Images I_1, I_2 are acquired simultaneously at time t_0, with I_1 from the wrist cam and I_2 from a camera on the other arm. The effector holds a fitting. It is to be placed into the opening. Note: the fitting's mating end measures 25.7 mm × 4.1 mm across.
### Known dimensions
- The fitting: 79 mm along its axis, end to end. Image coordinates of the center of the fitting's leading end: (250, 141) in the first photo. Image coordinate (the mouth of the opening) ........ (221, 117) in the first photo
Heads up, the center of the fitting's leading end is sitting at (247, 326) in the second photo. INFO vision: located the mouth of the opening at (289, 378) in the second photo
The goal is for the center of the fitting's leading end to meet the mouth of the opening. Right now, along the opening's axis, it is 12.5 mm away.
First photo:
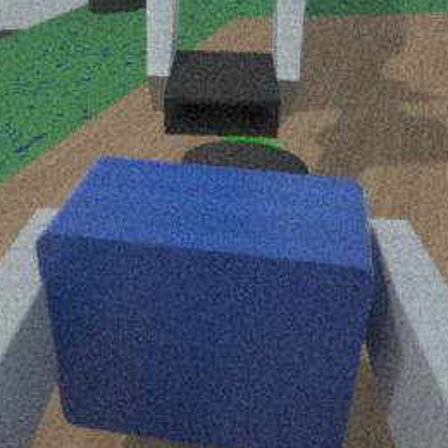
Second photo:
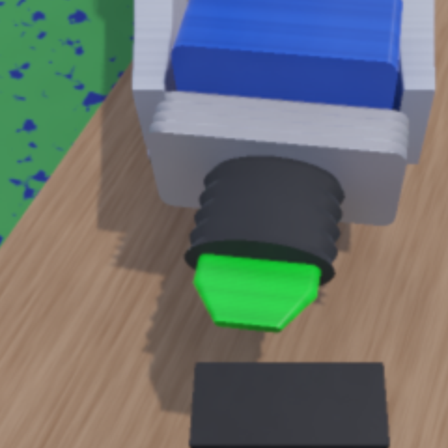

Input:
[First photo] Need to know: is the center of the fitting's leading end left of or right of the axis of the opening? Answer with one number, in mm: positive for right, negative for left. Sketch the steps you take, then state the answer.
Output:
Tip at (250, 141), opening at (221, 117)
Gap along the axis ≈ 12.5 mm
Pushed straight in, it lands at (249, 123)
Its miss has a component of 28.1 px right
Scale that way ≈ 3.42 px/mm
Offset = 28.1 / 3.42 = 8.2 mm
Final answer: +8.2
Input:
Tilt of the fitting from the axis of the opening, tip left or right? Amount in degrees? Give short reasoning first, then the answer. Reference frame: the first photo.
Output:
Tip at (250, 141)
50 mm back along its center line: (224, 249)
If it were straight, that would be at (257, 252)
The difference has a component of 32.1 px left
At about 5.03 px/mm, that's 32.1 / 5.03 = 6.4 mm
Its rear end leans asin(6.4 / 50) = 7° that way, so its tip points right
Final answer: Right, 7 degrees
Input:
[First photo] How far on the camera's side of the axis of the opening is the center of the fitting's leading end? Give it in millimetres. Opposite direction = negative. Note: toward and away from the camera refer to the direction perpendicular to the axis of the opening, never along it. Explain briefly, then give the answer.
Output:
The first photo: tip at (250, 141), opening at (221, 117)
The second photo: tip at (247, 326), opening at (289, 378)
Let g be the gap along the axis, d the offset away from the first photo's camera, and s the offset to the right in the first photo
s ≈ 8.2 mm
In the first photo it looks 6.1 mm out along the axis: 0.4 g + 0.92 d - 0.06 s = 6.1
In the second photo it looks 10.2 mm out along the axis: 0.87 g - 0.49 d + 0.02 s = 10.2
Solving: g = 12.5 mm, d = 1.7 mm
Final answer: -1.7
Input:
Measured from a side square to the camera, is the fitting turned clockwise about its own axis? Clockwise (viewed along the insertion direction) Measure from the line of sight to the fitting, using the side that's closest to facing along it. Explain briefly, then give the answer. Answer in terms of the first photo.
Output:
Across its tip, its midline runs from (226, 139) to (275, 143)
Square to the camera, that would run from (227, 136) to (274, 147)
So it's rolled about 9° counterclockwise
Final answer: No
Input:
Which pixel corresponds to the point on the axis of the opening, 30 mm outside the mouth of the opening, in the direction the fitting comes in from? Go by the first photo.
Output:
(219, 166)
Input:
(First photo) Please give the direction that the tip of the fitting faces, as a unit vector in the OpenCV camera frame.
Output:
[0.14, -0.48, 0.87]
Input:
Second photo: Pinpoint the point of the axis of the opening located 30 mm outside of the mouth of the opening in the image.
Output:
(289, 253)
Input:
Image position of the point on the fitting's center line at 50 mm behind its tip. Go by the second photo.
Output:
(281, 150)
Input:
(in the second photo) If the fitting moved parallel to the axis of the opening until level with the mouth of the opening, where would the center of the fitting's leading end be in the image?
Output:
(245, 381)
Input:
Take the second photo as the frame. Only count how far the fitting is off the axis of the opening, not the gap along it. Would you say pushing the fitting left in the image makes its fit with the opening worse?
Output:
Yes
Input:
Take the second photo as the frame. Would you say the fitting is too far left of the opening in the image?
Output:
Yes
